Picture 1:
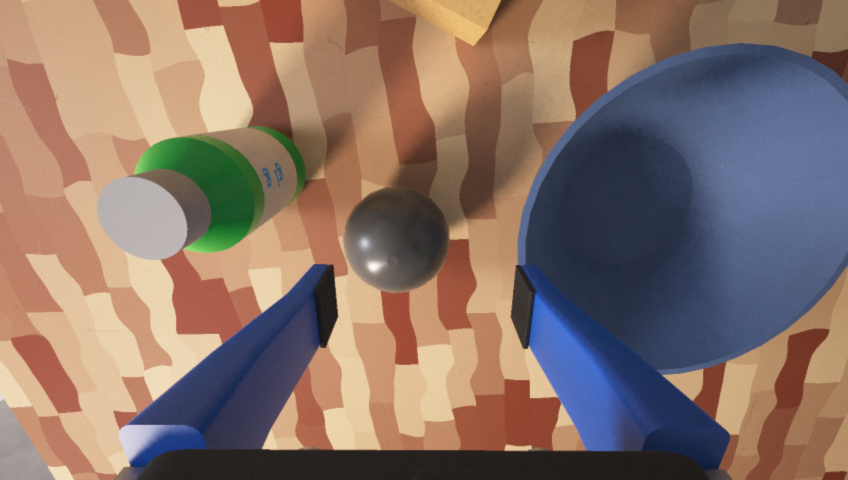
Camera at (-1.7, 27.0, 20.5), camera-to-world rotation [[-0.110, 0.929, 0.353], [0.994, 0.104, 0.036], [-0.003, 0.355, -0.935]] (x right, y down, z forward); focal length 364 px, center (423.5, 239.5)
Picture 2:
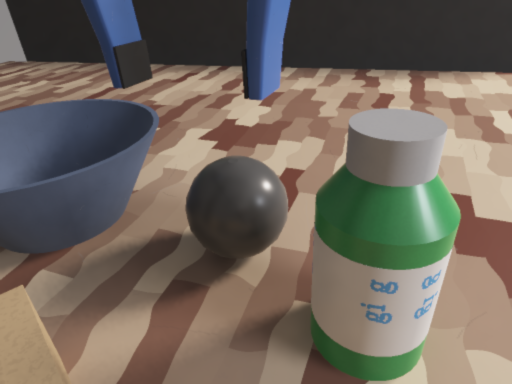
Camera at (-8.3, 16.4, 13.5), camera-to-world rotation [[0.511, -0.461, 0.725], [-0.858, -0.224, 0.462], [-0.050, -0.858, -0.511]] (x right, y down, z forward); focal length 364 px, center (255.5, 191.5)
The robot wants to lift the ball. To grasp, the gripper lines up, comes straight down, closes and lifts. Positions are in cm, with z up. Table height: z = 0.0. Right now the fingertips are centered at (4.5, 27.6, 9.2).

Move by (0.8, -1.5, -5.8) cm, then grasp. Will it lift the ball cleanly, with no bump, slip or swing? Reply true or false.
true

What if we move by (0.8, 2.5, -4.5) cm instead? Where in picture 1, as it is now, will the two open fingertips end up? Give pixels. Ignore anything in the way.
(409, 265) and (539, 265)

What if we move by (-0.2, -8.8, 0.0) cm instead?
(76, 259) and (258, 260)

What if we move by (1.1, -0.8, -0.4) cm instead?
(315, 309) and (482, 309)
